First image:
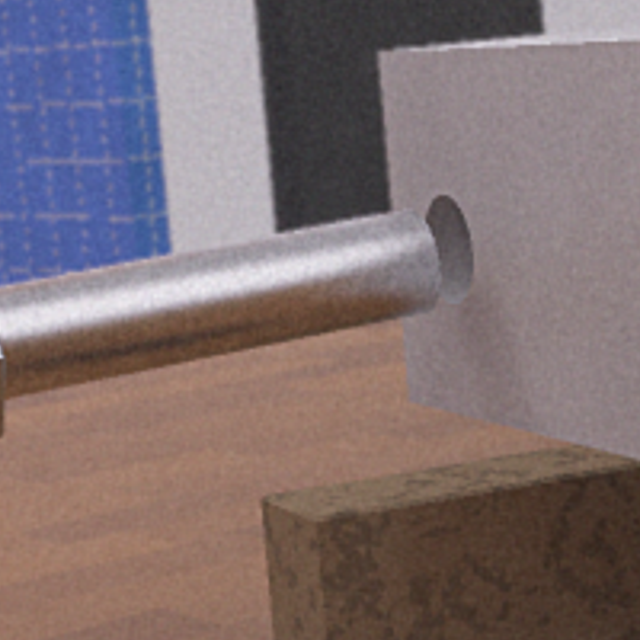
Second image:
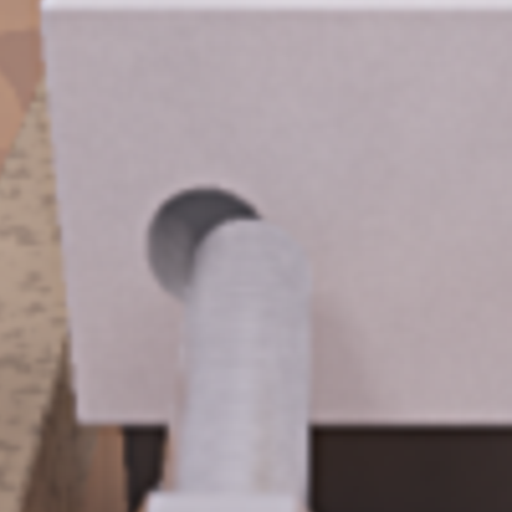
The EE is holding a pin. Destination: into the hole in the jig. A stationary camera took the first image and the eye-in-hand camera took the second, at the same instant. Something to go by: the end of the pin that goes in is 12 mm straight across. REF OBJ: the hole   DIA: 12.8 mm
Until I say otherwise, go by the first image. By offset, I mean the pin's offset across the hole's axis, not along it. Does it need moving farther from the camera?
Yes.

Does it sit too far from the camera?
No.

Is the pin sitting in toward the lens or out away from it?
in

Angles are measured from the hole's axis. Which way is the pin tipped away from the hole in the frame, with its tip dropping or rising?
rising

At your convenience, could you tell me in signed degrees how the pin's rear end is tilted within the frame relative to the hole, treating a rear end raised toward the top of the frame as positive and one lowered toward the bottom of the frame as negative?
-3°

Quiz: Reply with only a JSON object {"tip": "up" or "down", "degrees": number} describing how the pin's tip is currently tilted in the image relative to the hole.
{"tip": "up", "degrees": 3}

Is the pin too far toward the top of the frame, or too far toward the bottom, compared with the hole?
Too far toward the bottom

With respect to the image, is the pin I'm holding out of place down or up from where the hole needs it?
down
